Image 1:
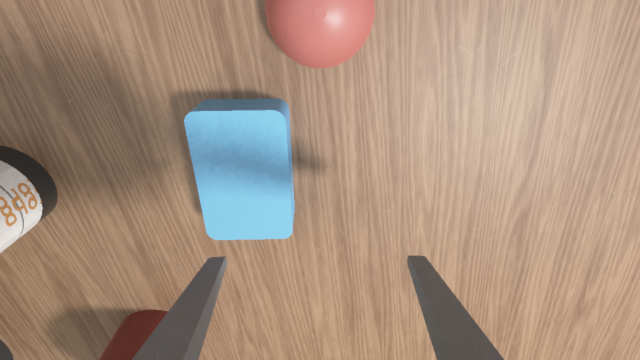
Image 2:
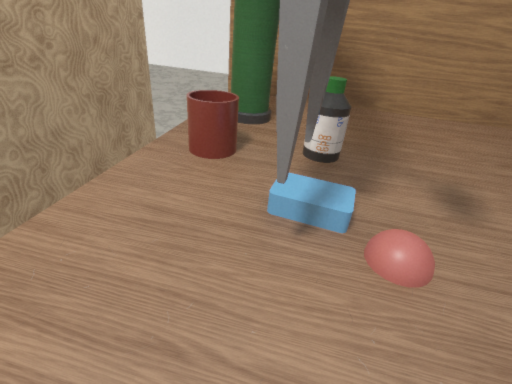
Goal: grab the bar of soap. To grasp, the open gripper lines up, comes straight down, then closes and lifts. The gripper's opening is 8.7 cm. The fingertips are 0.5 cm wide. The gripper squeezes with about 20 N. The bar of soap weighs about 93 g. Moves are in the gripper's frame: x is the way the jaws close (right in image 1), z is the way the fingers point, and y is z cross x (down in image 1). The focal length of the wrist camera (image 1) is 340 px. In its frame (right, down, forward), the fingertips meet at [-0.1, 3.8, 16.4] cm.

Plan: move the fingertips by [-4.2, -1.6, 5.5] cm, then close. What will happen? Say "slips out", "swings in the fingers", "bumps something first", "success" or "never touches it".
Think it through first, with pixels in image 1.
Open fingertips: [175, 177] and [320, 177]
Their height above the table: 2.1 cm
Way in: clear.
The fingers overlap it by 0.4 cm from their tips.
Width at the pads: 5.4 cm
Once gripped, the pads press on it head-on.
Weight: about 93 g
Center of mass: [246, 172], 0.0 cm horizontally from the middle of where it's gripped
The pads can hold that.
Answer: success

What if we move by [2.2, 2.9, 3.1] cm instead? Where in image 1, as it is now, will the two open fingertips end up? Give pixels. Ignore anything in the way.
[281, 262] and [426, 261]

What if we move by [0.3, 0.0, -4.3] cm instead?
[206, 337] and [442, 335]

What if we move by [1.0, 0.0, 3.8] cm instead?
[258, 216] and [409, 215]

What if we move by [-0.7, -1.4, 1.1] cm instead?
[213, 223] and [391, 222]

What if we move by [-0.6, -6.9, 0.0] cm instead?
[187, 119] and [413, 118]

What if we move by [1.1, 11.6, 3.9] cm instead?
[273, 346] and [390, 345]
